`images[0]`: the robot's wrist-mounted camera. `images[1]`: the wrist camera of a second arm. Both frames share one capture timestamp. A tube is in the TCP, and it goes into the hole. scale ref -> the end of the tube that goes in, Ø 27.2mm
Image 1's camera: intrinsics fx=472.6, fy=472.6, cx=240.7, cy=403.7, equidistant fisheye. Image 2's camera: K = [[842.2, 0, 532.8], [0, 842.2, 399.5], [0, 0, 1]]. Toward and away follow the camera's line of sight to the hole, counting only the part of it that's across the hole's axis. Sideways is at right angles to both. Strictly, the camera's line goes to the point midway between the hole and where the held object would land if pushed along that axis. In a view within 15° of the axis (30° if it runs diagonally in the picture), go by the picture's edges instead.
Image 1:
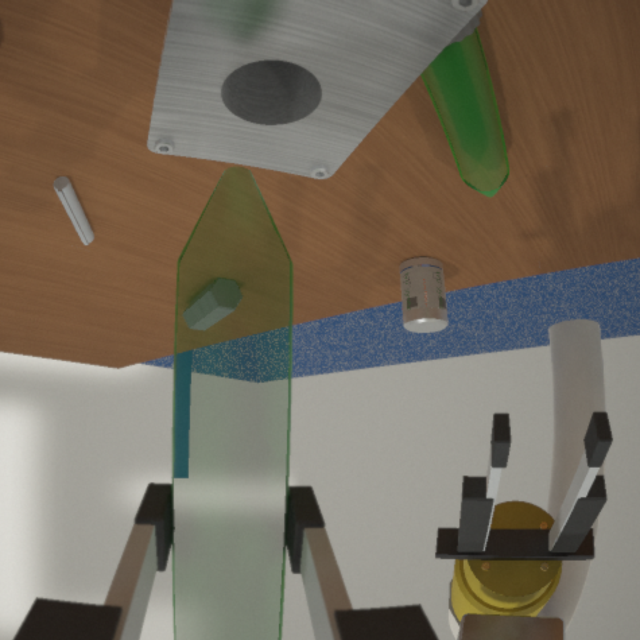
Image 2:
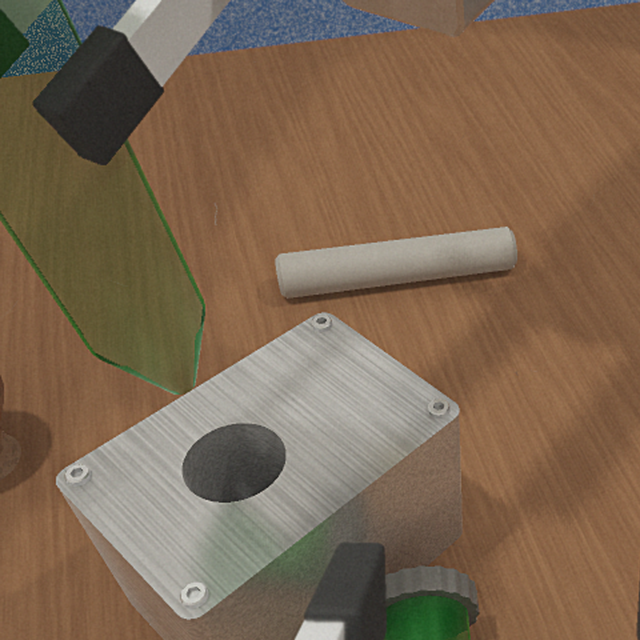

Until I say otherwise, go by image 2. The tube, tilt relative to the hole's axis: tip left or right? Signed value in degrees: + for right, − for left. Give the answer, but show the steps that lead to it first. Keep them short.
Tip at (182, 384)
50 mm back along its center line: (98, 237)
If it were straight, that would be at (119, 221)
The difference has a component of 25.5 px left
At about 5.22 px/mm, that's 25.5 / 5.22 = 4.9 mm
Its rear end leans asin(4.9 / 50) = 6° that way, so its tip points right
Final answer: 6
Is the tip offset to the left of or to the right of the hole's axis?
left
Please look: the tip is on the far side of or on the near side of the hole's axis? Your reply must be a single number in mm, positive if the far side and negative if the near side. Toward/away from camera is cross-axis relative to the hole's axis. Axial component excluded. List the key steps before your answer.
Image 2: tip at (182, 384), hole at (234, 461)
Image 1: tip at (237, 172), hole at (271, 94)
Let g be the gap along the axis, d the offset away from image 2's camera, and s the offset to the right in image 2
s ≈ -5.6 mm
In image 2 it looks 22.8 mm out along the axis: 0.65 g + 0.76 d + 0.01 s = 22.8
In image 1 it looks 19.9 mm out along the axis: 0.72 g - 0.44 d - 0.53 s = 19.9
Solving: g = 27.5 mm, d = 6.5 mm
Final answer: 6.5
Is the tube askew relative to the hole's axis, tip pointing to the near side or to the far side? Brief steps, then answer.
Tip at (182, 384)
50 mm back along its center line: (98, 237)
If it were straight, that would be at (119, 221)
The difference has a component of 9.2 px to the near side
At about 2.8 px/mm, that's 9.2 / 2.8 = 3.3 mm
Its rear end leans asin(3.3 / 50) = 4° that way, so its tip points to the far side
Final answer: far side
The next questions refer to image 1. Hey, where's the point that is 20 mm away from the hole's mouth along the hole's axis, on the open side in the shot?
(272, 149)
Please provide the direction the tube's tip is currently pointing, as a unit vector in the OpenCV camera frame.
[0.02, -1.00, -0.01]
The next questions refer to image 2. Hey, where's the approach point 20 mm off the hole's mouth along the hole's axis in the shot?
(217, 413)
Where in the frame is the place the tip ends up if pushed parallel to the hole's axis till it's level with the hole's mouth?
(207, 451)
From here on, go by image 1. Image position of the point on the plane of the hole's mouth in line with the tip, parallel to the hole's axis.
(239, 95)
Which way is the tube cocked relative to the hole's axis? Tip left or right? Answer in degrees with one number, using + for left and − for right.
0
